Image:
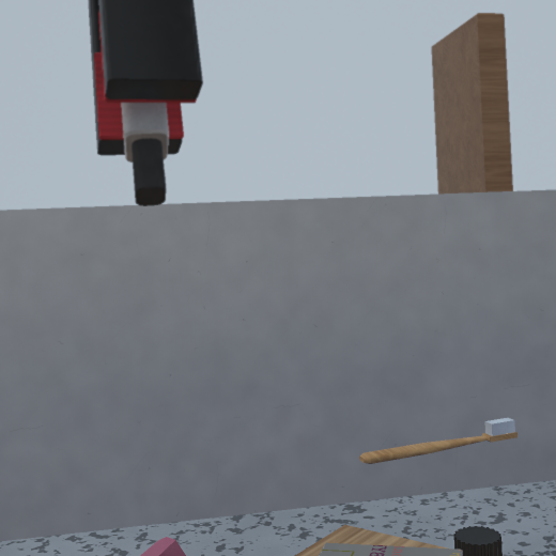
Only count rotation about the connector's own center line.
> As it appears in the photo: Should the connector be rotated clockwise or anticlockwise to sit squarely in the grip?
Clockwise
